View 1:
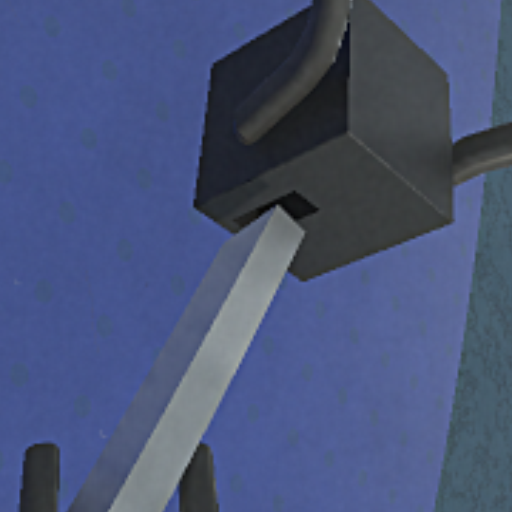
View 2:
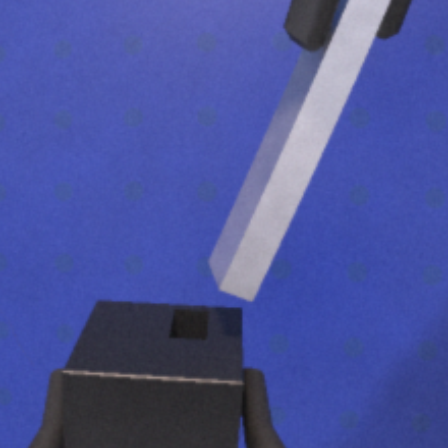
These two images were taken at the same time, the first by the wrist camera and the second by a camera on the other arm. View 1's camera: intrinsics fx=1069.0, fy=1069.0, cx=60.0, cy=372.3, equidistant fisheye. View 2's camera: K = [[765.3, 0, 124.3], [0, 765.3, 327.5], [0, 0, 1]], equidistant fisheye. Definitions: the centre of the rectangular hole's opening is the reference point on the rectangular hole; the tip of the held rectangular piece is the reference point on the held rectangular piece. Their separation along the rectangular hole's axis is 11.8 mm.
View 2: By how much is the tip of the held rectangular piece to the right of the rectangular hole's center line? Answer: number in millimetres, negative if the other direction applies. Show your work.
Tip at x=229, y=280, rectangular hole at x=190, y=323
Gap along the axis ≈ 11.8 mm
Pushed straight in, it lands at x=226, y=334
Its miss has a component of 36.8 px to the right
Scale that way ≈ 4.75 px/mm
Offset = 36.8 / 4.75 = 7.7 mm
=> +7.7

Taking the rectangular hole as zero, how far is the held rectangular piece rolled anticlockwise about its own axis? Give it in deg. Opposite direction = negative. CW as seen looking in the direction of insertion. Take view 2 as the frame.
+10

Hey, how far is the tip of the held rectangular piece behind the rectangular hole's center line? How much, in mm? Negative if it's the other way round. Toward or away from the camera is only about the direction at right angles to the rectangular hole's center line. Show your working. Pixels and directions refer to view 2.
View 2: tip at x=229, y=280, rectangular hole at x=190, y=323
View 1: tip at x=263, y=237, rectangular hole at x=275, y=215
Let g be the gap along the axis, d the offset away from view 2's camera, and s the offset to the right in view 2
s ≈ 7.8 mm
In view 2 it looks 9.0 mm out along the axis: 0.93 g + 0.37 d - 0.01 s = 9.0
In view 1 it looks -1.8 mm across the axis (right is positive): -0.7 d - 0.71 s = -1.8
Solving: g = 11.9 mm, d = -5.3 mm
=> -5.3

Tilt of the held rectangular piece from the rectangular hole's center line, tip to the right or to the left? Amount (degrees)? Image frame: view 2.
left, 21°
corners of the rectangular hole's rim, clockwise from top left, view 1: x=231, y=220, x=294, y=190, x=320, y=210, x=257, y=238
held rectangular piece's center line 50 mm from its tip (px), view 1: x=154, y=437
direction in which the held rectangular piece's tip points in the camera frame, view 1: [0.45, -0.69, 0.57]
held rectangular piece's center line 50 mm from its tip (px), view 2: x=333, y=51
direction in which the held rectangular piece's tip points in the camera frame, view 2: [-0.36, 0.85, 0.38]
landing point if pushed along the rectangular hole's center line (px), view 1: x=268, y=186

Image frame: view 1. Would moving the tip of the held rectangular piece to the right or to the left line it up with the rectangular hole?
right
